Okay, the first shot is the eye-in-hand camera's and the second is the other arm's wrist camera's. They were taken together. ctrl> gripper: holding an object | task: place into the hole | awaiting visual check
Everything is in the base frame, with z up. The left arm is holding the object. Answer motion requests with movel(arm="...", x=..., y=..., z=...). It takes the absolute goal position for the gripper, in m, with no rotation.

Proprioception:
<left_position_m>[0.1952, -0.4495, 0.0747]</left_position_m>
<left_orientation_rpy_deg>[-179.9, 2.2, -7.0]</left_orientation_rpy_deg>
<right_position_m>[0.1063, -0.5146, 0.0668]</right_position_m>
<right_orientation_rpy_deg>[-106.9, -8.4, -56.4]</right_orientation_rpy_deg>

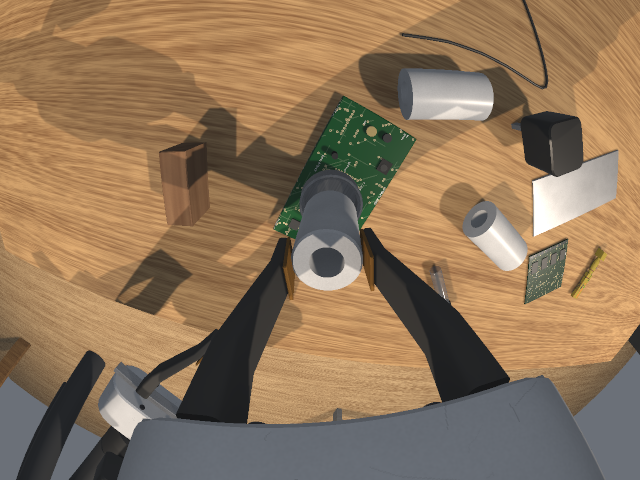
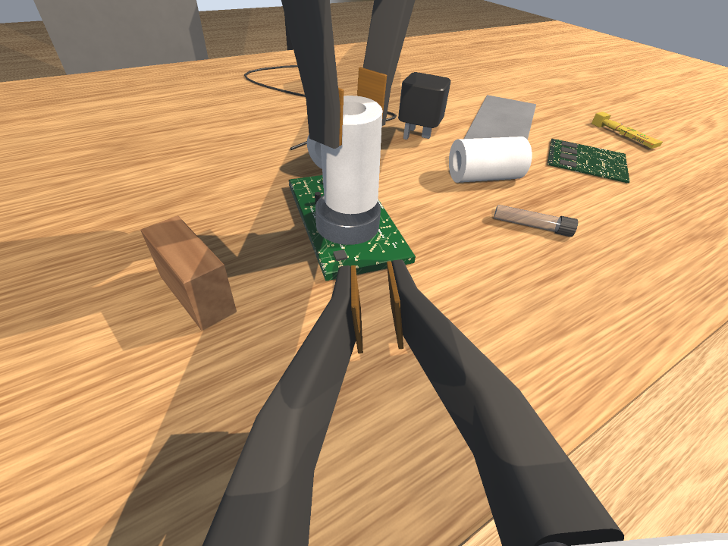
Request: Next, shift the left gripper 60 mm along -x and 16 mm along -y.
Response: movel(arm="left", x=0.1352, y=-0.4655, z=0.0747)
